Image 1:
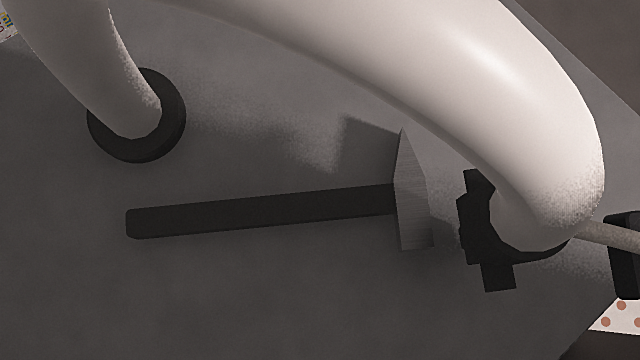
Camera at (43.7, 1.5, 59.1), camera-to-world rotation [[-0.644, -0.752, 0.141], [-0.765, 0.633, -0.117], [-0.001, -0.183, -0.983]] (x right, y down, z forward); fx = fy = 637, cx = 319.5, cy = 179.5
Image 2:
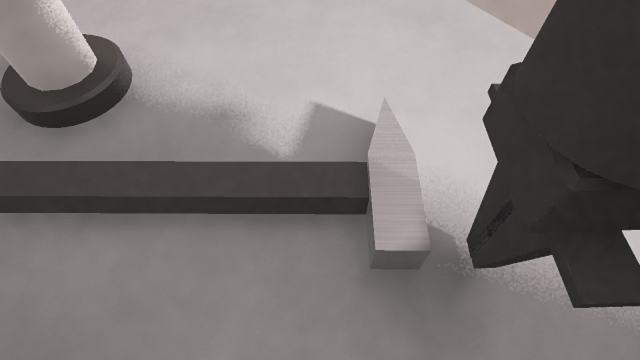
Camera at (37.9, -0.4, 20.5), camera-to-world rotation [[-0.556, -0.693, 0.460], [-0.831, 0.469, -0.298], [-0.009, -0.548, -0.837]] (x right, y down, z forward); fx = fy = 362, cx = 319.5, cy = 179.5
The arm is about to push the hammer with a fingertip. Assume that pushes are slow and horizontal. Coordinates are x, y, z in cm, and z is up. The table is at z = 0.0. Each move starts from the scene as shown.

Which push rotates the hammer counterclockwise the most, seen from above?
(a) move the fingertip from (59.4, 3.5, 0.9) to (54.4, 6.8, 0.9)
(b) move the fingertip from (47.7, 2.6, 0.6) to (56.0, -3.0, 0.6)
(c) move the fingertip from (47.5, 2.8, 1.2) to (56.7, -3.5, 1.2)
(a)
